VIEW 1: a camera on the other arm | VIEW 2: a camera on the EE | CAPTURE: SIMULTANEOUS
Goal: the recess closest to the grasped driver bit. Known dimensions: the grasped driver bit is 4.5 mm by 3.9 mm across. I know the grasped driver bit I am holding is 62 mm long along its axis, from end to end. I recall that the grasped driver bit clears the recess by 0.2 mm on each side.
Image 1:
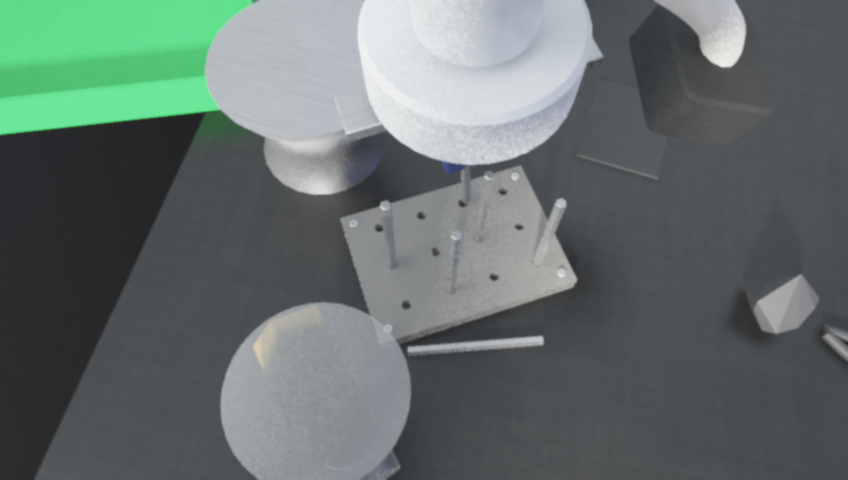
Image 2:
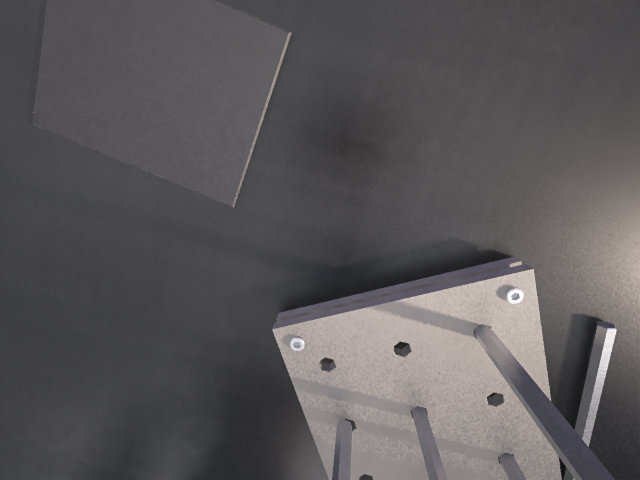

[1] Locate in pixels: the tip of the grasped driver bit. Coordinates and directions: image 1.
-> x=466, y=200

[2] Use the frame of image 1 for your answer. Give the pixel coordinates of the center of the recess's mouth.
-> x=462, y=203

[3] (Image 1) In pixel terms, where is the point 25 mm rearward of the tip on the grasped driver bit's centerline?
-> x=465, y=169

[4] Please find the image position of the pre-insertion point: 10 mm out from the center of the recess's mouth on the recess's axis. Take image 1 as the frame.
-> x=464, y=192

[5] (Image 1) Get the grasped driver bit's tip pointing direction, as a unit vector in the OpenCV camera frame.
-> [0.08, 0.50, 0.86]

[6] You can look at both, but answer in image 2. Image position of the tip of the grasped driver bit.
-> x=344, y=424

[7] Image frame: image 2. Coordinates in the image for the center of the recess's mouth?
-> x=347, y=425

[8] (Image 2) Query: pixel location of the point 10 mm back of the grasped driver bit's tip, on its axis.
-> x=342, y=458

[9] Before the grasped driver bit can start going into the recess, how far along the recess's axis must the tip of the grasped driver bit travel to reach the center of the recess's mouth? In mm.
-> 1.2 mm

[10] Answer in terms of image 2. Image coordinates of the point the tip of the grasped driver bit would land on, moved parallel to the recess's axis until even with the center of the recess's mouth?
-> x=344, y=420

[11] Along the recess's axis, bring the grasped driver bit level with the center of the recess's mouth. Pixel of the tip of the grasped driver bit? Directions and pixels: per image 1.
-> x=466, y=201

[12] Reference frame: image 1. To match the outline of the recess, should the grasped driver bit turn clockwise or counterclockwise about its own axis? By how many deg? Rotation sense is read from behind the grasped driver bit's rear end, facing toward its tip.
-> 0°

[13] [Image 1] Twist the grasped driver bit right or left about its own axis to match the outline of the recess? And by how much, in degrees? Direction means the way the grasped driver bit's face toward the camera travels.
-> 0°

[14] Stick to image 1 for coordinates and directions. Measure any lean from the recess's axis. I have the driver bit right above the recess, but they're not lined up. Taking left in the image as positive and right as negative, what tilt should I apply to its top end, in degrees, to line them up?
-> -5°

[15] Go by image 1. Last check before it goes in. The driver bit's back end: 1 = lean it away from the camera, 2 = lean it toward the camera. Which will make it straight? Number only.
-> 2

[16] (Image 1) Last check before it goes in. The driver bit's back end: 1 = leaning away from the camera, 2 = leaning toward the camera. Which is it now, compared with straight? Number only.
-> 1

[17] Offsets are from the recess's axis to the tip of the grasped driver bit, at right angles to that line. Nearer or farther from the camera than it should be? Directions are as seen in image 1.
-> farther

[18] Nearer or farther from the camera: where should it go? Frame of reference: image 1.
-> nearer

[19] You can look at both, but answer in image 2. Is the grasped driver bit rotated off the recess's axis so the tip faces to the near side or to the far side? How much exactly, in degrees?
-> near side, 4°

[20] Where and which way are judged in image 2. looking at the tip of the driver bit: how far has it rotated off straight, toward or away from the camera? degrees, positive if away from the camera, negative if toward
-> -4°
